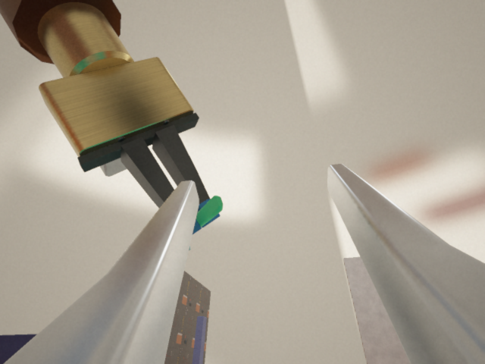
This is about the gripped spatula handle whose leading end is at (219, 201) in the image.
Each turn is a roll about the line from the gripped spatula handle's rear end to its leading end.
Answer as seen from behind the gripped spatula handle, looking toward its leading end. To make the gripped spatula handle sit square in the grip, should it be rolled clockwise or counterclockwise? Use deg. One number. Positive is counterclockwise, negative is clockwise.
-17

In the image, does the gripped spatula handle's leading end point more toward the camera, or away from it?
Toward

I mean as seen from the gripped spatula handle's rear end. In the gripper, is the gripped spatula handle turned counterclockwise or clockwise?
Counterclockwise
